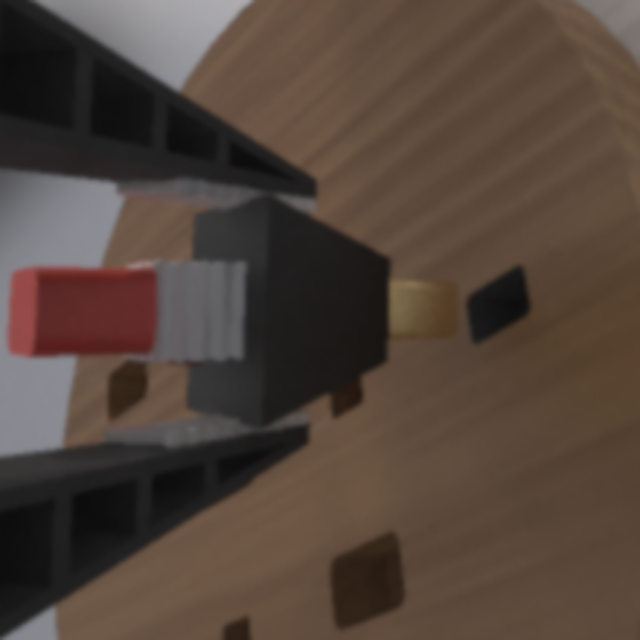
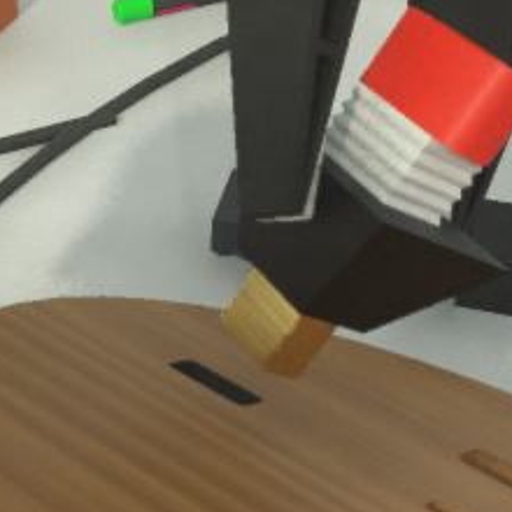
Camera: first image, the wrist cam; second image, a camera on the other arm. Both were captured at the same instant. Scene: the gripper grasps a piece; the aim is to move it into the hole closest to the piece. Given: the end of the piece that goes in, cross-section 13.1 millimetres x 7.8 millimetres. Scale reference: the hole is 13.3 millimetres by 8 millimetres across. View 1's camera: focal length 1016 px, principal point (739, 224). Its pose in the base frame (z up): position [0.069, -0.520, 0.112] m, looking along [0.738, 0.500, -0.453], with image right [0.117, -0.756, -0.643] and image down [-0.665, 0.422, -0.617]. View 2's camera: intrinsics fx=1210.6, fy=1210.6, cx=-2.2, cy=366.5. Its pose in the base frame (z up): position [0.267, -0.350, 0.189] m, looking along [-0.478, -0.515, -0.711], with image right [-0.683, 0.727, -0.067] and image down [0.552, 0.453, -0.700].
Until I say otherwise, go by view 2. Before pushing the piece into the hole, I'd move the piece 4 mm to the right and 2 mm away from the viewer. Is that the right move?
No. That move goes the wrong way. Swing the piece's tail end 12° to the left and 3° away from the viewer, pivoting on its tip. Turn it 23° anticlockwise, as seen from its tail end. Shift the piece 4 mm to the left and 2 mm away from the viewer. Then push it straight in.
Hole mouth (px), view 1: (497, 305)
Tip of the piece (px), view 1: (437, 309)
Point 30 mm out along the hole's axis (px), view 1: (299, 279)
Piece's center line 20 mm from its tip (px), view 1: (288, 310)
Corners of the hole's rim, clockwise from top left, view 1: (464, 297), (522, 261), (532, 313), (472, 347)
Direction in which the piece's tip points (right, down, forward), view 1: [0.74, 0.05, 0.67]
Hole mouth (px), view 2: (215, 382)
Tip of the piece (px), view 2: (257, 349)
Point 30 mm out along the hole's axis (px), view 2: (298, 186)
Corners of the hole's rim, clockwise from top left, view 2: (164, 363), (191, 359), (266, 400), (241, 407)
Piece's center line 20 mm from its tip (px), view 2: (342, 231)
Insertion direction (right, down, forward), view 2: [-0.31, 0.89, 0.34]
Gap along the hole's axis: 7 mm
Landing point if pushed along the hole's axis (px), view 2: (237, 395)
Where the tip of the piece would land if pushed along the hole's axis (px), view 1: (480, 314)
